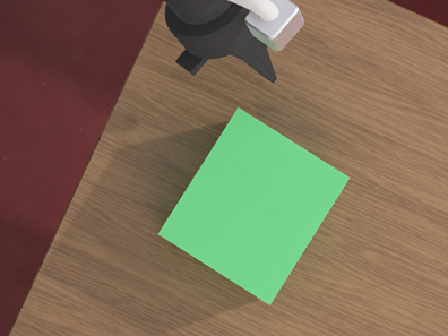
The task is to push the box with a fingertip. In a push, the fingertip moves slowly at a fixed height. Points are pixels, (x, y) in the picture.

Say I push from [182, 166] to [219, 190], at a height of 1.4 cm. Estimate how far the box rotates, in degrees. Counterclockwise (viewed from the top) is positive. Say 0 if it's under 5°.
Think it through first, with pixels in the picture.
In the picture, it goes mostly right.
The center of mass is at [251, 207].
The push's line passes through the center of mass.
Pushing right, through the center of mass, slides it with almost no turn.
Answer: 0
